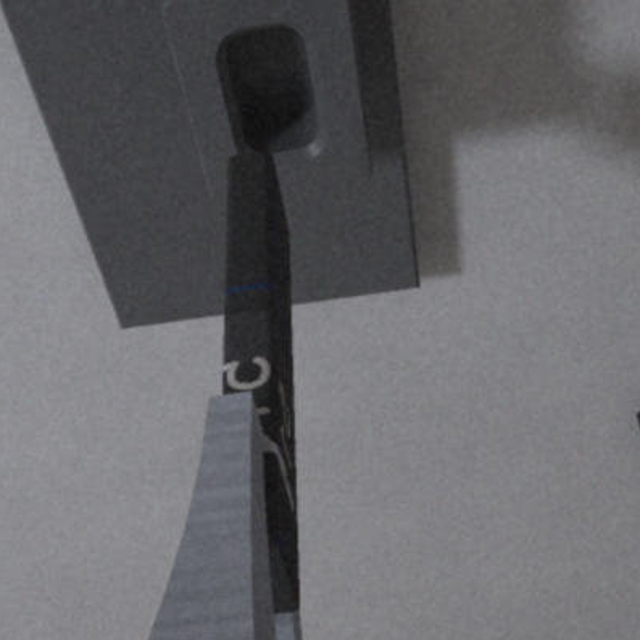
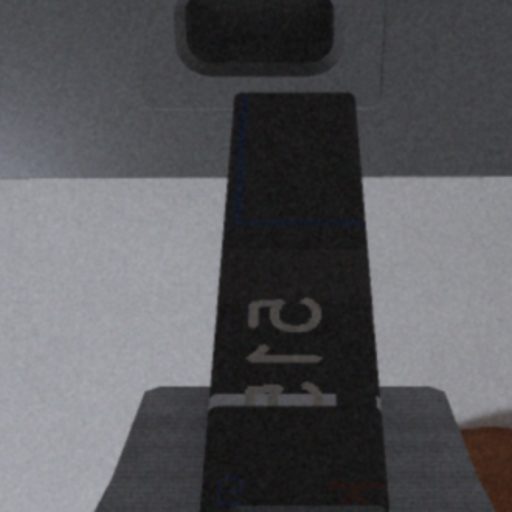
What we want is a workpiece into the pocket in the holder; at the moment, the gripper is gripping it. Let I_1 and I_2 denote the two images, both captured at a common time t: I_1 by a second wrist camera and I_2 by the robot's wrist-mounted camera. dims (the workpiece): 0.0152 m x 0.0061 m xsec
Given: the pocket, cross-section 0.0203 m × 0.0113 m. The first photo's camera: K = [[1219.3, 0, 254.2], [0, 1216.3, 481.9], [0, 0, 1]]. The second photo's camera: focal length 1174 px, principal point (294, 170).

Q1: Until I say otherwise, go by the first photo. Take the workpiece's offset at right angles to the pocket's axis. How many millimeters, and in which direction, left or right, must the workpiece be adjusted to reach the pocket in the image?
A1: 2 mm, right
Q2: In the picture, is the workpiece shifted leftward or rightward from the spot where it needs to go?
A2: It's shifted leftward.
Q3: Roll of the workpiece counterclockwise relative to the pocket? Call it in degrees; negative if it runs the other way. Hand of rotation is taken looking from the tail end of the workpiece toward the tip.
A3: 0
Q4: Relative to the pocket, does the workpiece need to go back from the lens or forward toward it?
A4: Forward toward the lens, 5 mm.
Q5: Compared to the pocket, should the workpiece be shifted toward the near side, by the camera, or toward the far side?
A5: Toward the near side, 5 mm.
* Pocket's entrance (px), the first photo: (273, 98)
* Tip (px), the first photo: (259, 197)
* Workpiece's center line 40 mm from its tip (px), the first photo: (260, 407)
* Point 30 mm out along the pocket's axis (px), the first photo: (276, 233)
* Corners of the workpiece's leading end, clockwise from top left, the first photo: (226, 154), (271, 147), (290, 236), (248, 243)
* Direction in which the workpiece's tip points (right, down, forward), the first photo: [0.00, -0.77, 0.64]
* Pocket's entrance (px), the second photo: (259, 31)
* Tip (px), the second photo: (294, 112)
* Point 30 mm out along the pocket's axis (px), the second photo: (257, 153)
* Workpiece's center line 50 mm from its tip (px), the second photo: (294, 400)
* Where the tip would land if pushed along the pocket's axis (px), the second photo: (293, 50)
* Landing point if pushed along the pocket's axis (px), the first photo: (258, 128)
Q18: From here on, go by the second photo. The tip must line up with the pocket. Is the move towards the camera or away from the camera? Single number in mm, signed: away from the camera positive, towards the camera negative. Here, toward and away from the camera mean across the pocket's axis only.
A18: -3
